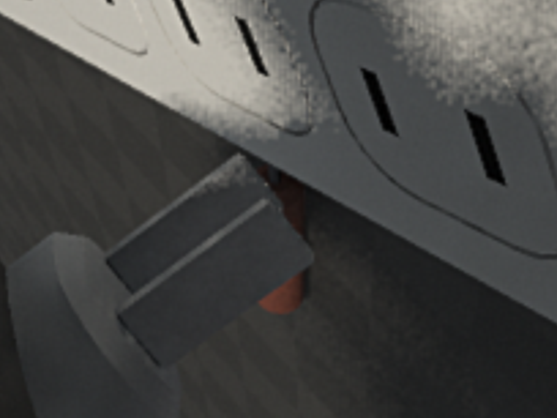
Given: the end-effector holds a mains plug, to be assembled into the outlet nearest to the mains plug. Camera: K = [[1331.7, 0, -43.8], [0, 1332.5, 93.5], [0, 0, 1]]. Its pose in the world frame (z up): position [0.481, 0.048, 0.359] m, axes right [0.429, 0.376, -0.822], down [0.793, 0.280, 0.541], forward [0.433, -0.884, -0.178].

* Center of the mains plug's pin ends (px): (277, 202)
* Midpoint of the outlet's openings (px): (429, 124)
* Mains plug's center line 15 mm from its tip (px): (137, 305)
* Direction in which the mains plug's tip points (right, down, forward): [0.77, -0.61, -0.18]

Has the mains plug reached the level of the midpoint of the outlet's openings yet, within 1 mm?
No
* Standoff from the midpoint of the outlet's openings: 0.0127 m
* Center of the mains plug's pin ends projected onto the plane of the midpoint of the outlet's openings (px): (390, 121)
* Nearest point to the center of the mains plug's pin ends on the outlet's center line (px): (311, 209)

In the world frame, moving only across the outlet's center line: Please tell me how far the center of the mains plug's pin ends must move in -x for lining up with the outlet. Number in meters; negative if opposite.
0.0019

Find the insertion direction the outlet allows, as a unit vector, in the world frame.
[0.00, 0.00, -1.00]

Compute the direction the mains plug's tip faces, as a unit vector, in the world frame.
[-0.23, 0.27, -0.93]

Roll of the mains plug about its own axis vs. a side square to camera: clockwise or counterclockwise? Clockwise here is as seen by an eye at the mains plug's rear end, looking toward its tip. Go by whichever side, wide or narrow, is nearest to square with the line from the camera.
Clockwise

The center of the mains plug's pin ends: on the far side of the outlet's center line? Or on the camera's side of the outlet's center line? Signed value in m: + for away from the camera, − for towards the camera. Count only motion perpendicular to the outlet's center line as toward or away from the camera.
0.0057

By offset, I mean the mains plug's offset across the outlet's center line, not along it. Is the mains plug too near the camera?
No

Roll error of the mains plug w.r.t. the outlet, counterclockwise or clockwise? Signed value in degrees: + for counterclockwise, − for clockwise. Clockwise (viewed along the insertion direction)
17

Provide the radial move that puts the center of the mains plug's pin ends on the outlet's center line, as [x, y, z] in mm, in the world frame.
[-1.9, 5.7, 0.0]

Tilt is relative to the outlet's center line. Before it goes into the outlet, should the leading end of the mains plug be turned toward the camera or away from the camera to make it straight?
away

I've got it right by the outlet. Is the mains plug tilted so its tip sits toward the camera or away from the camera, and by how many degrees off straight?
Tip toward the camera, 21°
